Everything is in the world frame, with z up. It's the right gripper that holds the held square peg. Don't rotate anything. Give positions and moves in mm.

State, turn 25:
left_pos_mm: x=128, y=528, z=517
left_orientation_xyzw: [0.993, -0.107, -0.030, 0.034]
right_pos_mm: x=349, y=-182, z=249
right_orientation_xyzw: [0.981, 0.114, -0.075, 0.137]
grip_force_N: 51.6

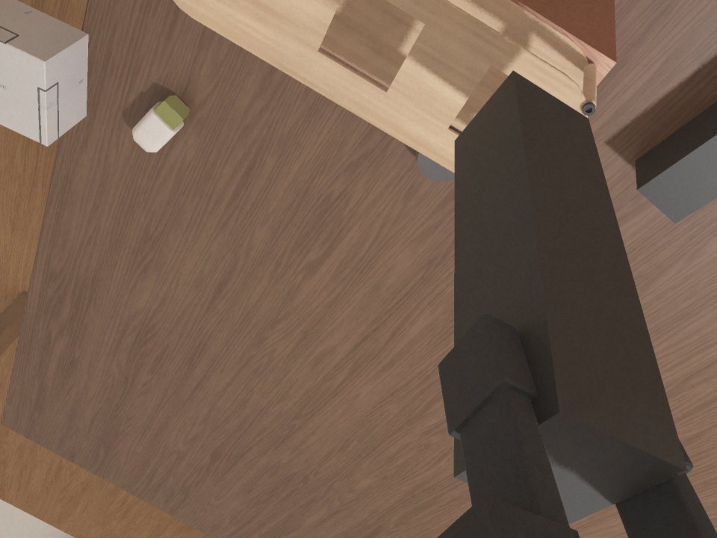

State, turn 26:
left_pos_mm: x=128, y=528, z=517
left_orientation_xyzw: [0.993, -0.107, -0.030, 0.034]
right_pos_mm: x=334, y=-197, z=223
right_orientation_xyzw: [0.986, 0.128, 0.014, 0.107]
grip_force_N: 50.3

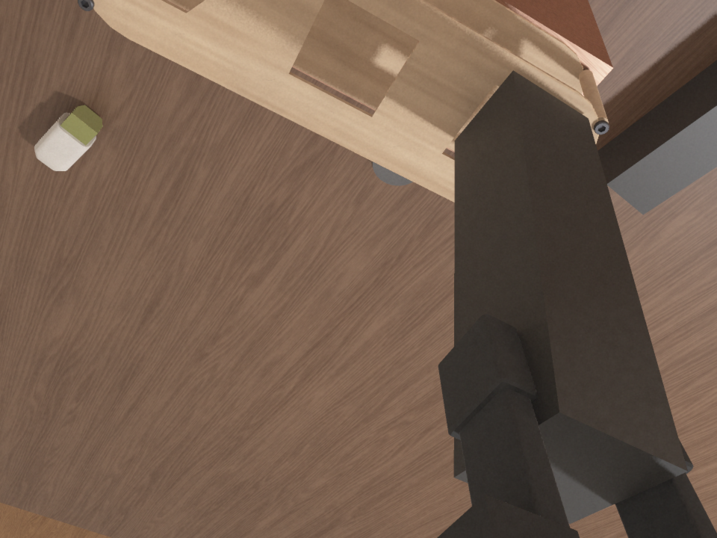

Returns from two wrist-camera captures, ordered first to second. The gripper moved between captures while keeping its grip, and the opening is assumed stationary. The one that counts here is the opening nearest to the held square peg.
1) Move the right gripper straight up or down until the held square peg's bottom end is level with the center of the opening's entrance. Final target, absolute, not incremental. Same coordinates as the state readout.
x=334, y=-197, z=221
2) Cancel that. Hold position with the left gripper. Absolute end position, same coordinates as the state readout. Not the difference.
x=128, y=528, z=517
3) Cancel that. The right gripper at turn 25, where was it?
x=349, y=-182, z=249
